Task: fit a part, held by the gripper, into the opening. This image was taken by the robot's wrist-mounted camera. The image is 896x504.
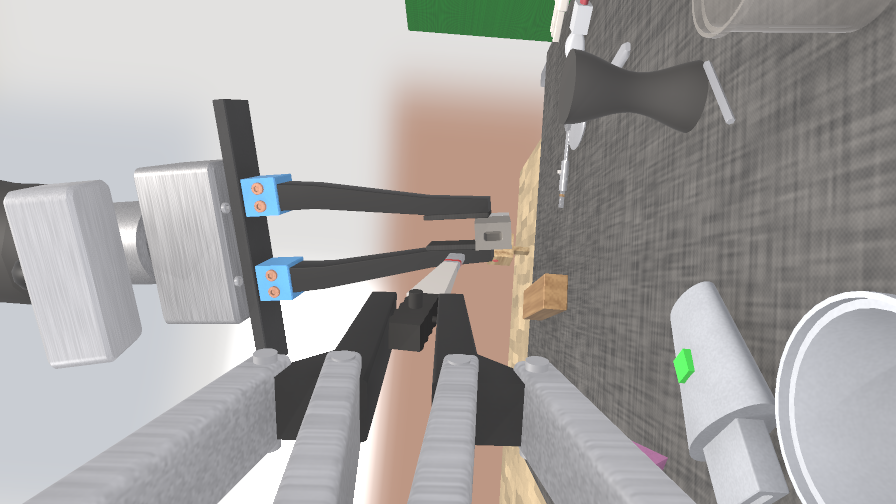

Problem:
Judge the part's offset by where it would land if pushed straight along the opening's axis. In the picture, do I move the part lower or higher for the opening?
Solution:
Move it higher in the picture.

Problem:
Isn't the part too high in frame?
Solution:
No

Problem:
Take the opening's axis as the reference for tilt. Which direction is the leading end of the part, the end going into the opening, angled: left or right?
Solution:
right

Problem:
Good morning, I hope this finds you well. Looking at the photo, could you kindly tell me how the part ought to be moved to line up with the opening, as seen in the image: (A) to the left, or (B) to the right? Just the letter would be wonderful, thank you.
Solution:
B

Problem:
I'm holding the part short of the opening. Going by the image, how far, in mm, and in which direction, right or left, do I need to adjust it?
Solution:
14.3 mm, right
